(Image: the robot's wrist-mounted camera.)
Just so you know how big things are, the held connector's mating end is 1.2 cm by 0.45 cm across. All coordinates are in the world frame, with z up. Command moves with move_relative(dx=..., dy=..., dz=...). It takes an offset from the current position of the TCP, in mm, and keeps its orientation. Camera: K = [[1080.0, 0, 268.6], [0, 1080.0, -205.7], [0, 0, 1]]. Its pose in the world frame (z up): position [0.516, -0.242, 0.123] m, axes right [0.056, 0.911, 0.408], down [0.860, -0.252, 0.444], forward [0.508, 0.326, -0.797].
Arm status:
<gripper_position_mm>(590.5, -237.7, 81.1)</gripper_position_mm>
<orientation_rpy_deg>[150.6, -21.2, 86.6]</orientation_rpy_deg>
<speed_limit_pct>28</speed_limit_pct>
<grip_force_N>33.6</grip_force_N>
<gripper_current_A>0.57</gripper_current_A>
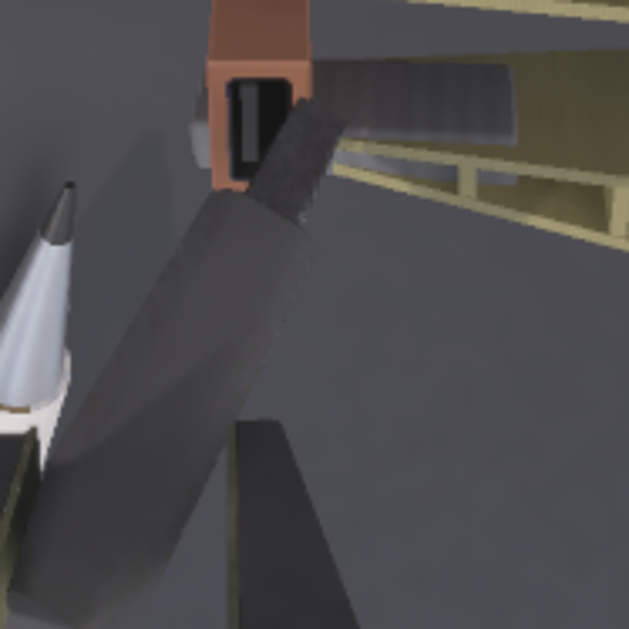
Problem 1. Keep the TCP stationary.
move_relative(dx=0.0, dy=0.0, dz=0.0)
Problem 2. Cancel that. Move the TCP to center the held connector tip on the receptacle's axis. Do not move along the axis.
move_relative(dx=1.2, dy=-3.8, dz=-1.8)
